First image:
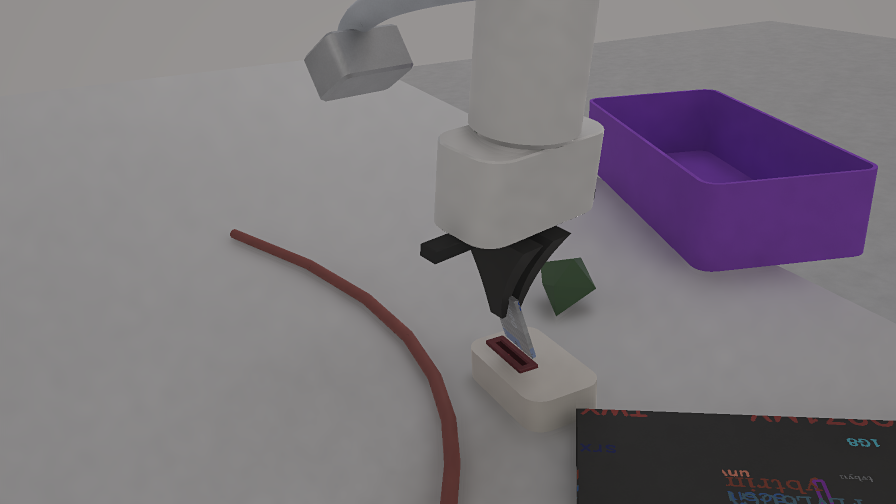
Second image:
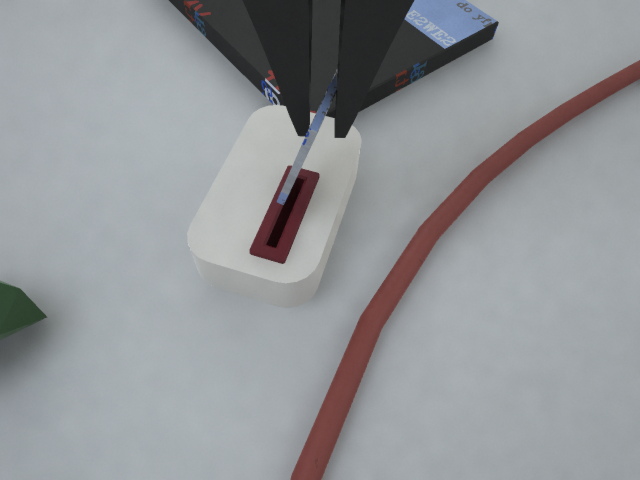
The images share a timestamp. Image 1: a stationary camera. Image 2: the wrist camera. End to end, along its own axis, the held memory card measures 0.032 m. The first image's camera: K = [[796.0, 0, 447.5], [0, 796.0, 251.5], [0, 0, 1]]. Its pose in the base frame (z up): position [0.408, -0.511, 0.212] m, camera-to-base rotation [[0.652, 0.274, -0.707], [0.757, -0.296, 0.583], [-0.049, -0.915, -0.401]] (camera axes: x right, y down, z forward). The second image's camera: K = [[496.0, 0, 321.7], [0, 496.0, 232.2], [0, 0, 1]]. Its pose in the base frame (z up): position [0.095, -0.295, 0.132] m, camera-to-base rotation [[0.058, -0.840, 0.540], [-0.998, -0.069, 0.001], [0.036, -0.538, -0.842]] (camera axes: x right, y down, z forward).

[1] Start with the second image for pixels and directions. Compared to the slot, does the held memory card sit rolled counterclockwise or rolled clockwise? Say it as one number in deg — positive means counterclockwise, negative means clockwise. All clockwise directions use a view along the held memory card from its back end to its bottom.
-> -1
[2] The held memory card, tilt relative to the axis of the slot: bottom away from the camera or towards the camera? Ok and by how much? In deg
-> 6° away
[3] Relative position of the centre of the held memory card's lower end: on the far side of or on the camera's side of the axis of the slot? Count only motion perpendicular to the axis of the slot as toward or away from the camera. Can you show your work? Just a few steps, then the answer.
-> The second image: bottom at (295, 171), slot at (286, 209)
The first image: bottom at (520, 346), slot at (511, 351)
Let g be the gap along the axis, d the offset away from the second image's camera, and s the offset to the right in the second image
s ≈ 2.8 mm
In the second image it looks 10.6 mm out along the axis: 0.58 g + 0.82 d - 0.01 s = 10.6
In the first image it looks 2.5 mm out along the axis: 0.86 g - 0.32 d - 0.4 s = 2.5
Solving: g = 7.2 mm, d = 7.9 mm
Final answer: Far side
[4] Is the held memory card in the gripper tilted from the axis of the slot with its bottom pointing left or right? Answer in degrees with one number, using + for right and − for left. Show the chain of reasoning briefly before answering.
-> Bottom at (295, 171)
30 mm back along its center line: (327, 99)
If it were straight, that would be at (293, 86)
The difference has a component of 33.3 px right
At about 4.38 px/mm, that's 33.3 / 4.38 = 7.6 mm
Its back end leans asin(7.6 / 30) = 15° that way, so its bottom points left
Final answer: -15
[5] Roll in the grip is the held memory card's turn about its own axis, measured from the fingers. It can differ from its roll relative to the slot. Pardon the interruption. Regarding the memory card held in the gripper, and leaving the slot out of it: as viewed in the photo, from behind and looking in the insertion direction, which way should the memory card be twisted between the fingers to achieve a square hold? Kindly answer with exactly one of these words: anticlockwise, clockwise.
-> anticlockwise
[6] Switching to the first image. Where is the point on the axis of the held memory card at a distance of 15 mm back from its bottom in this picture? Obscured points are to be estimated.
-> (512, 320)
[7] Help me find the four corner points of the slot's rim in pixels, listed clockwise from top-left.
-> (495, 341), (500, 339), (527, 362), (522, 364)
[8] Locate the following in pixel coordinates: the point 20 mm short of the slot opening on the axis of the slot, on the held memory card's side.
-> (510, 314)
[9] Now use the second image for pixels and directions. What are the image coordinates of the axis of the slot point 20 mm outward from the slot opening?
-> (284, 163)
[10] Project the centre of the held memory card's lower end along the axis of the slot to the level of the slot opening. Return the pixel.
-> (295, 186)
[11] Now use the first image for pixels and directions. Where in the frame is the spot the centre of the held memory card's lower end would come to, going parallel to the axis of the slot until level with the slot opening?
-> (520, 359)
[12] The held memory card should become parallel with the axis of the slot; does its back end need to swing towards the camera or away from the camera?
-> Away
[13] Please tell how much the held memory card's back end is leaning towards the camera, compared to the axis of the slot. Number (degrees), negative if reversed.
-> 8
